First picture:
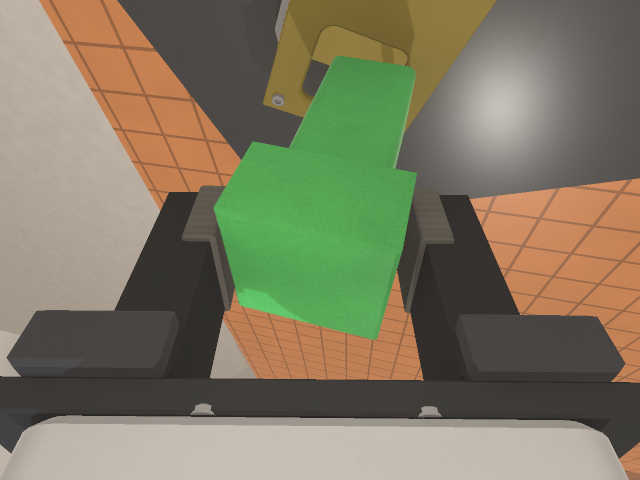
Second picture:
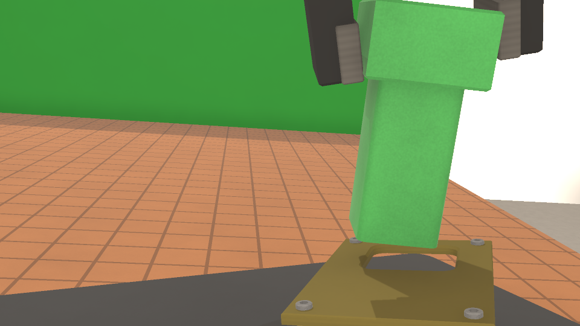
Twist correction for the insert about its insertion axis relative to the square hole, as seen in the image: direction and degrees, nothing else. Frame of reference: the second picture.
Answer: clockwise 18.5°

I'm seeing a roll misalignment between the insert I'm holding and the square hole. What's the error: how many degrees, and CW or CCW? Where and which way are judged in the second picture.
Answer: 18.5° CCW

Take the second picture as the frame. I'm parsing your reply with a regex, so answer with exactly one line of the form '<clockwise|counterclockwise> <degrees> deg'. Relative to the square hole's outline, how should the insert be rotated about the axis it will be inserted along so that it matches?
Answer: clockwise 18.5 deg

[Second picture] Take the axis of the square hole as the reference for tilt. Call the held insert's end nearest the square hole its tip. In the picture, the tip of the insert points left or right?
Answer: left

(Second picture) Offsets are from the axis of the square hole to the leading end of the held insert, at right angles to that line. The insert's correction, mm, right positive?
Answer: 6.9 mm

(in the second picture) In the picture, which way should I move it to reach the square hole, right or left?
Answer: right

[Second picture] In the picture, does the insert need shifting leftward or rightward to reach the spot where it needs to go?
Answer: It needs shifting rightward.

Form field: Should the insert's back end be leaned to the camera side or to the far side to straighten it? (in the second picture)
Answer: The back end should be leaned 4.9° to the far side.
